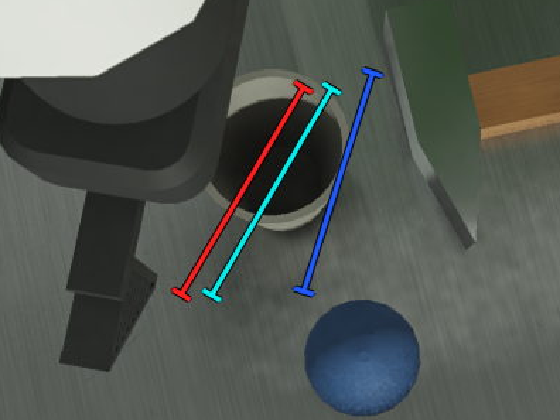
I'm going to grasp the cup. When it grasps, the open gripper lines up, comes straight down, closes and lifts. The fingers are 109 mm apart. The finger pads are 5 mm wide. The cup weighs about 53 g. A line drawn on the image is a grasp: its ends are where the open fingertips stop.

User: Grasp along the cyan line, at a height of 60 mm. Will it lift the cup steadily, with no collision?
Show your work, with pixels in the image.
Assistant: Open fingertips: [211, 295] and [331, 88]
Way in: clear.
The fingers overlap it by 30 mm from their tips.
Width at the pads: 65 mm
Once gripped, the pads press on it about 10° from head-on.
Weight: about 53 g
Center of mass: [277, 168], 6 mm horizontally from the middle of where it's gripped
The pads can hold that.
Answer: Yes.
